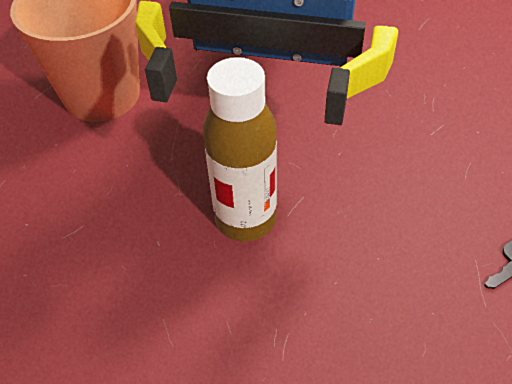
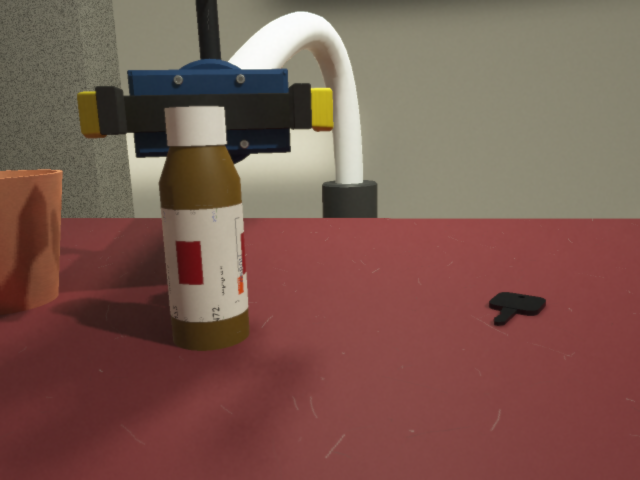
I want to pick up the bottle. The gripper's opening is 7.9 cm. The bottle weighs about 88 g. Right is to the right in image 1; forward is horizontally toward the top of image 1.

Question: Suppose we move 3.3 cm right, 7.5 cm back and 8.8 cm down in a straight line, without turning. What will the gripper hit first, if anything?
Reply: The bottle
